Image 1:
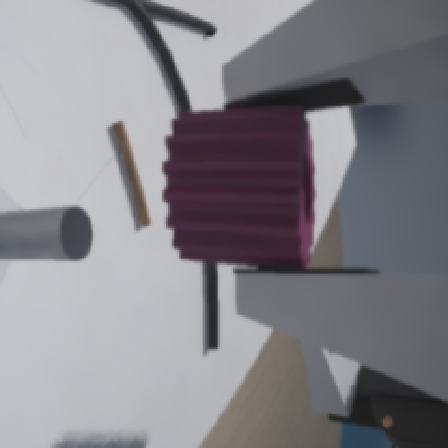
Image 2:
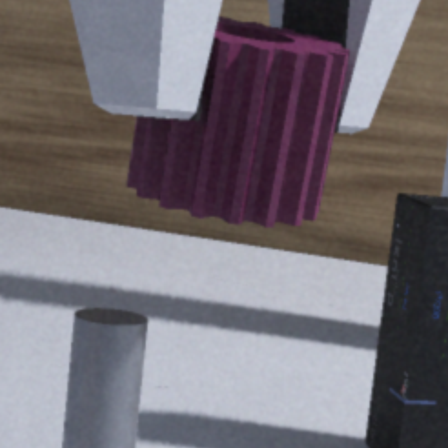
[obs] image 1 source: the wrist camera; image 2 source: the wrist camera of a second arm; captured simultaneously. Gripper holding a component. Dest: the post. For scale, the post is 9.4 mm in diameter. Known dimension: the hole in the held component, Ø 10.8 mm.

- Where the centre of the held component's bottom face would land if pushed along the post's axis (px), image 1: (108, 193)
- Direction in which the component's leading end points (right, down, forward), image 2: [-0.18, 0.94, 0.28]
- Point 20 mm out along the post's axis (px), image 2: (126, 161)
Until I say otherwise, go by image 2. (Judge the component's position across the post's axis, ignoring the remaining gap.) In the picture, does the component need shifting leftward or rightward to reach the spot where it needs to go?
It needs shifting leftward.
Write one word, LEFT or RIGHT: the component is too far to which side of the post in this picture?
RIGHT
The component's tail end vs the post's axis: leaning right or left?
Right
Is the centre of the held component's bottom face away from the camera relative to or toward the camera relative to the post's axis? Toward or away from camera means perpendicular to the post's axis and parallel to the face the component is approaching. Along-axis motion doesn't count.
Toward
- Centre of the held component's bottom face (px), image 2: (222, 196)
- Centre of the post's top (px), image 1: (76, 233)
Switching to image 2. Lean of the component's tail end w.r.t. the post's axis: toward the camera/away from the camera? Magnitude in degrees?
Toward, 7.6°
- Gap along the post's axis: 1.7 cm
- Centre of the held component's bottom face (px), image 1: (188, 186)
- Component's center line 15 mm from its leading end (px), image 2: (243, 79)
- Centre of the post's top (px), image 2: (111, 316)
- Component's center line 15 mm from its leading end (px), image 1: (273, 188)
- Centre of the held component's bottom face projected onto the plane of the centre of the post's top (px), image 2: (208, 328)
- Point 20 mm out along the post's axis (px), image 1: (178, 231)
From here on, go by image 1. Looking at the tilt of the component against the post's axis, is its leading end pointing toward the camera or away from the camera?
Toward
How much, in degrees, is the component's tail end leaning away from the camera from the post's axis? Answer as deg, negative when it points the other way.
7.3
